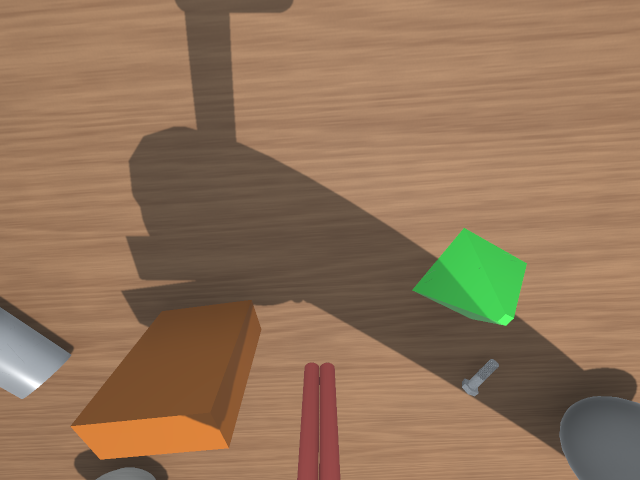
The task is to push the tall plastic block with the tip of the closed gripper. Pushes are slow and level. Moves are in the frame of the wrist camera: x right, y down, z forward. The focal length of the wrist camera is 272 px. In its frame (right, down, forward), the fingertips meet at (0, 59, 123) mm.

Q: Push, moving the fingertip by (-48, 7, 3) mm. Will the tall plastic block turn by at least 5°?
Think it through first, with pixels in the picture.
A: The push goes from (319, 371) to (215, 382).
In the picture, it goes mostly left.
The center of mass is at (188, 366). Projected to the push's height, it's at (178, 386).
The push's line passes through the center of mass.
Pushing left, through the center of mass, slides it with almost no turn.
Answer: No
